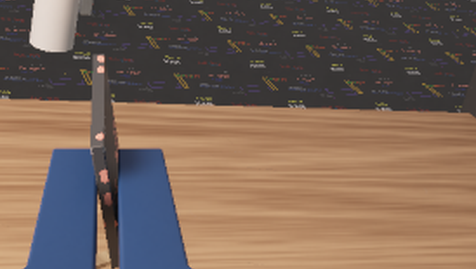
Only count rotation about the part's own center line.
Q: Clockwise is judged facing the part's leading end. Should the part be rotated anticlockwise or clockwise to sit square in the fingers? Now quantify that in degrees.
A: 8° anticlockwise
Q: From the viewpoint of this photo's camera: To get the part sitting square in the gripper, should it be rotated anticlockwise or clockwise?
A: Clockwise
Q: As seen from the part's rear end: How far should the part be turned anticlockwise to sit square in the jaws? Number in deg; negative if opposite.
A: -8
